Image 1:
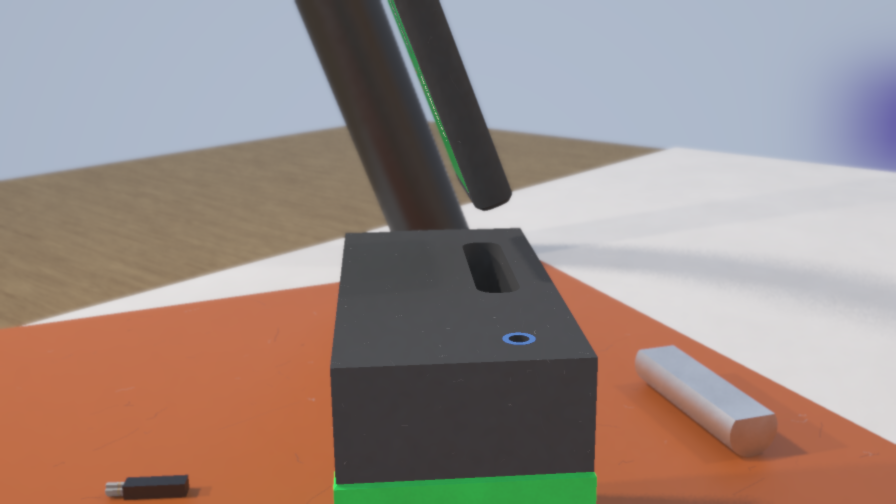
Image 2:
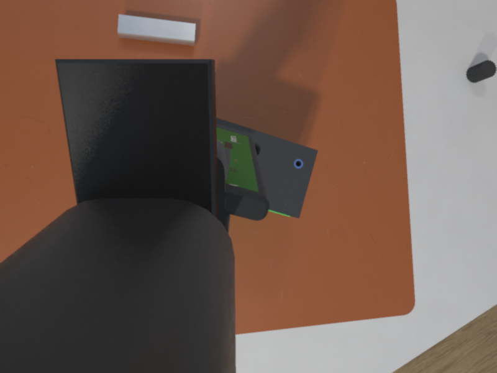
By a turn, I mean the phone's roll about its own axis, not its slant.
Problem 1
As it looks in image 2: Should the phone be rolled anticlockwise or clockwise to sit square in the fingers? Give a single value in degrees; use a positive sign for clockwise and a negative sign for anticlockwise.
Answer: -16
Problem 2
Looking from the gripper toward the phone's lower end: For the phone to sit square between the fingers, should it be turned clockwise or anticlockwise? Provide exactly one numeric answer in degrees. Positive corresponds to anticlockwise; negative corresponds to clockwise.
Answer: 16
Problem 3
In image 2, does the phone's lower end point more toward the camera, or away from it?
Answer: Away
